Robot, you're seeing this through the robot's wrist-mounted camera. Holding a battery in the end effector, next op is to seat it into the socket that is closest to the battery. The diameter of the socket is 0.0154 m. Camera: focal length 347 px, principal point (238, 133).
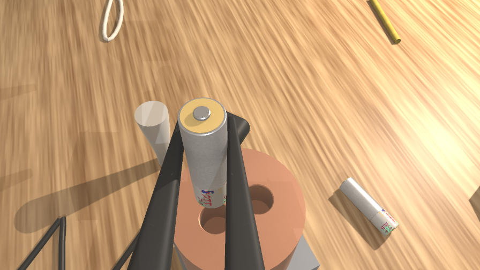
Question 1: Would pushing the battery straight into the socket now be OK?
Yes. It's lined up and straight, so slide it straight in.
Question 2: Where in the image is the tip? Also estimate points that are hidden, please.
(212, 192)
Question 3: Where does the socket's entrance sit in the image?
(215, 217)
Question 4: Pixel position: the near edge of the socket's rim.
(217, 233)
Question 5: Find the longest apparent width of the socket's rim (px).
33
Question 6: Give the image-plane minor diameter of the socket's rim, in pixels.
31
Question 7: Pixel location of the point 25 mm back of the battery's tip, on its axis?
(208, 160)
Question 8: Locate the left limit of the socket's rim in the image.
(199, 220)
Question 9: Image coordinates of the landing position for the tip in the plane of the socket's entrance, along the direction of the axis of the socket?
(215, 218)
